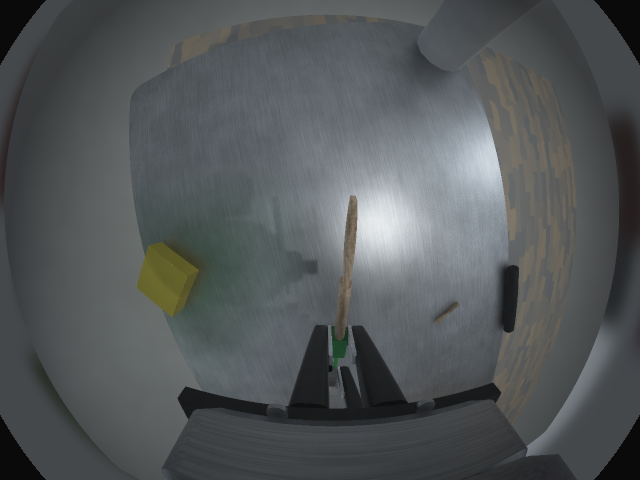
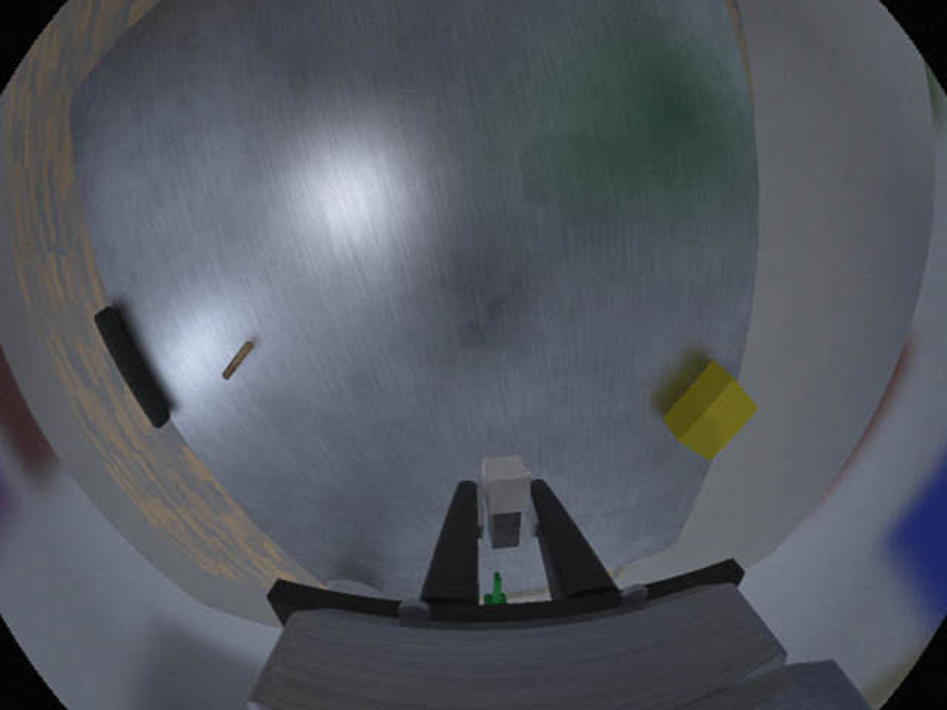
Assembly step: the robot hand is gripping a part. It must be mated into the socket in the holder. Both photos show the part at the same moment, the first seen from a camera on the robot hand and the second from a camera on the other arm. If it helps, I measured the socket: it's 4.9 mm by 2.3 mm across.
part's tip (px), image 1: [335, 364]
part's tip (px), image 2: [497, 576]

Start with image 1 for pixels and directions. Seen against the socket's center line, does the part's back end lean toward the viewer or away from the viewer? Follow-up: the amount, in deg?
0°
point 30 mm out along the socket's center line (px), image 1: [333, 336]
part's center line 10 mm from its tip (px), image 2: [496, 596]
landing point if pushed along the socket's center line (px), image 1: [333, 375]
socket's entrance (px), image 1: [330, 368]
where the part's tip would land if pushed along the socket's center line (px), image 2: [498, 548]
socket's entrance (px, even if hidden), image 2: [502, 538]
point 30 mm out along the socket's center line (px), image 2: [498, 601]

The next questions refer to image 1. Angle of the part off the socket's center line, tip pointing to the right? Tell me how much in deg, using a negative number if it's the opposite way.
0

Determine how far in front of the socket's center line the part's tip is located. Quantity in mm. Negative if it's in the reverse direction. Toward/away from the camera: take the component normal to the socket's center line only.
4
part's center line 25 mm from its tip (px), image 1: [339, 335]

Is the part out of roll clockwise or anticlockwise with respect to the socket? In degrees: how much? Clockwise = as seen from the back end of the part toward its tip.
Hard to tell from this view: probably between 22° clockwise and 14° anticlockwise. I'd look again from closer, or from another side.

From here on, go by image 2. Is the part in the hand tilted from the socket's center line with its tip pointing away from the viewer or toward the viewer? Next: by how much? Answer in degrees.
0°
